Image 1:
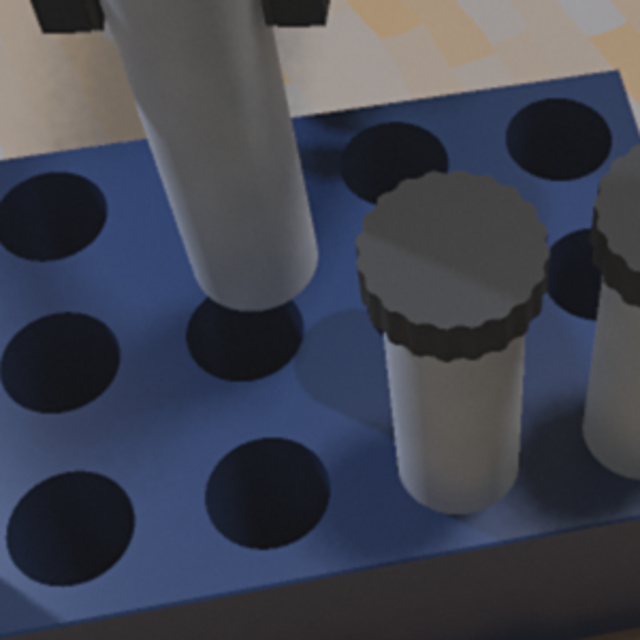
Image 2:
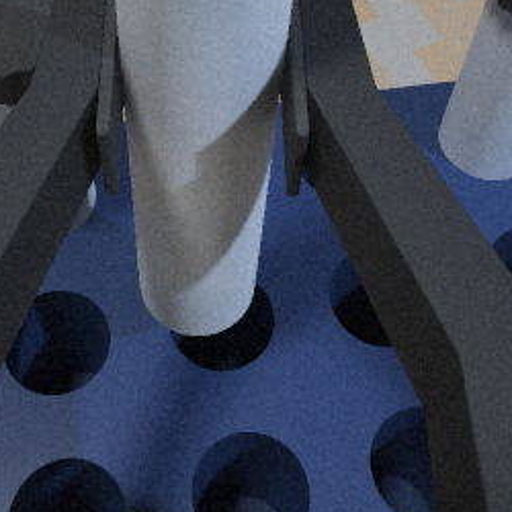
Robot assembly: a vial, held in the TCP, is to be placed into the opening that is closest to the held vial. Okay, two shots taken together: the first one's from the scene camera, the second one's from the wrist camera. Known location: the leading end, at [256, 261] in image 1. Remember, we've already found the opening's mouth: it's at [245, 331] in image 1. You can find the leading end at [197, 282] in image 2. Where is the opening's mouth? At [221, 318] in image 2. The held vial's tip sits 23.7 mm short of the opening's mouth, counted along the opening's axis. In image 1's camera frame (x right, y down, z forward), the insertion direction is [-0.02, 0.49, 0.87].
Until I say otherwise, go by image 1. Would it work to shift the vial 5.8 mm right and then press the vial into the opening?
Not yet. That move goes the wrong way. Move the vial 5.8 mm left. Then push it straight in.
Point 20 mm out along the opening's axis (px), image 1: [230, 278]
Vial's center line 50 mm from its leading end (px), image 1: [211, 94]
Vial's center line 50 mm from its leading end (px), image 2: [200, 159]
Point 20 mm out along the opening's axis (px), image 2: [222, 283]
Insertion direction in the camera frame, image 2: [0.01, 0.60, 0.80]
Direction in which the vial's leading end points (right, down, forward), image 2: [0.00, 0.62, 0.79]
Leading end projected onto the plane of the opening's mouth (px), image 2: [197, 324]
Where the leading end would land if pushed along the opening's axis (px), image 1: [271, 324]
